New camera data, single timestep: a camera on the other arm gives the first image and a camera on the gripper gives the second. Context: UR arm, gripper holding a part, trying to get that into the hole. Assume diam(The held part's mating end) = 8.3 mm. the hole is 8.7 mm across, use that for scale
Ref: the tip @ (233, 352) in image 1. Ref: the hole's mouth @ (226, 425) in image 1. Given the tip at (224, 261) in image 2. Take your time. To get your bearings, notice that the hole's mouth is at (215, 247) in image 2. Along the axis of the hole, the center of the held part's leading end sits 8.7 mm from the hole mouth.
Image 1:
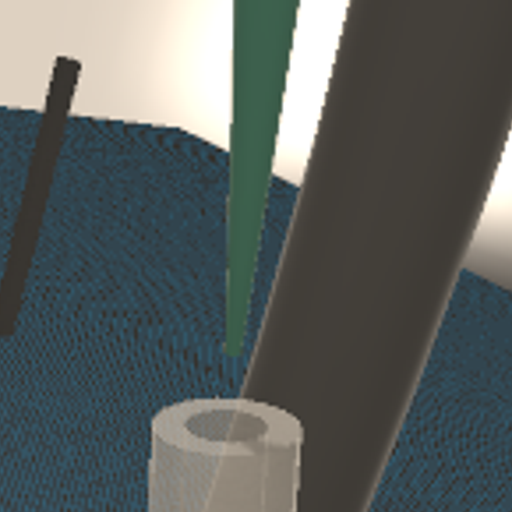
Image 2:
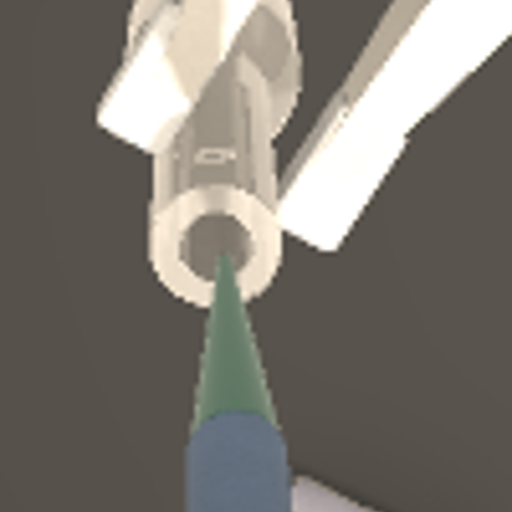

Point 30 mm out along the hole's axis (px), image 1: (240, 129)
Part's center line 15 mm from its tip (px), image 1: (247, 205)
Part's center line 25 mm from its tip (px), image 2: (229, 339)
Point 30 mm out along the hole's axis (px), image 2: (218, 358)
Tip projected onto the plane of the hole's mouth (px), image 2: (223, 232)
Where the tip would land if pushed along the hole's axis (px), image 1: (229, 433)

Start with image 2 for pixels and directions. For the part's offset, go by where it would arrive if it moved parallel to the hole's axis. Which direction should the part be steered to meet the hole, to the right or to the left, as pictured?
It should be steered to the left.

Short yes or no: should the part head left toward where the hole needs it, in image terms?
Yes

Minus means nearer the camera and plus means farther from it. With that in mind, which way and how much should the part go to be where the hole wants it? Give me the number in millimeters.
+1.9 mm

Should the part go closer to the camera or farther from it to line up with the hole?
Farther

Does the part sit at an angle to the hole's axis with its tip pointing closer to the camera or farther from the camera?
Farther

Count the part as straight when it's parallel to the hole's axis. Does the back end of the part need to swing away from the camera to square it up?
Yes

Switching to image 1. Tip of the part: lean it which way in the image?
Right

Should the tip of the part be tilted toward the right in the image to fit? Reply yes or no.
yes
